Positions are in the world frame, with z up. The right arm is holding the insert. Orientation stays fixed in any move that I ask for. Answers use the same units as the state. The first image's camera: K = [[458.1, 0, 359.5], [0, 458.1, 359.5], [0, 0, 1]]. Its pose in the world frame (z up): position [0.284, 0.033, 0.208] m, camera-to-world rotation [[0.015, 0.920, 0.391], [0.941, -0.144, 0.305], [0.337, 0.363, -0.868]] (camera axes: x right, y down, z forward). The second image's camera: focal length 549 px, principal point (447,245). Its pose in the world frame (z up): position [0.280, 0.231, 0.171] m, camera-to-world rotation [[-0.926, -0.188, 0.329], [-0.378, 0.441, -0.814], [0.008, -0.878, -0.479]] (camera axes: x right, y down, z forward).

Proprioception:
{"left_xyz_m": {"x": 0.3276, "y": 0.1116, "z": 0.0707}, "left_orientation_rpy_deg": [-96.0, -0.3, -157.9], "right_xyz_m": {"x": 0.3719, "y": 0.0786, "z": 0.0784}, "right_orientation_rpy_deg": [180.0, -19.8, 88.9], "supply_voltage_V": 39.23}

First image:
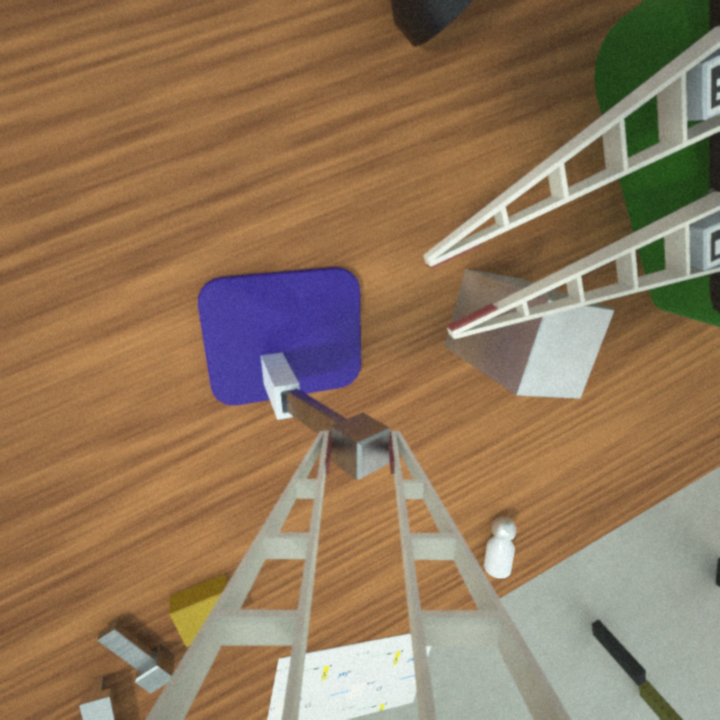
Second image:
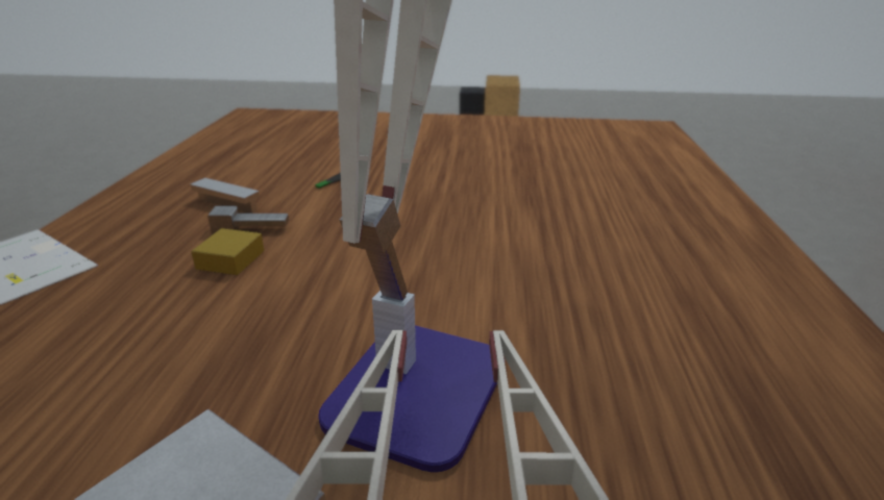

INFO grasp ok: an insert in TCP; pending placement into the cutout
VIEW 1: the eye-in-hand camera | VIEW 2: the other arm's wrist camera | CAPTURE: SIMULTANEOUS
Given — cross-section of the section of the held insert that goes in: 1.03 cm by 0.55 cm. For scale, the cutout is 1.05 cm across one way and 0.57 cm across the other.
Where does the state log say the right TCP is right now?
{"x": 0.3719, "y": 0.0786, "z": 0.0784}

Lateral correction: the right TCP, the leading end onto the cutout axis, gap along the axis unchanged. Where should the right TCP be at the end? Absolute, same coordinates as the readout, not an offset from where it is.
{"x": 0.3735, "y": 0.0772, "z": 0.0784}
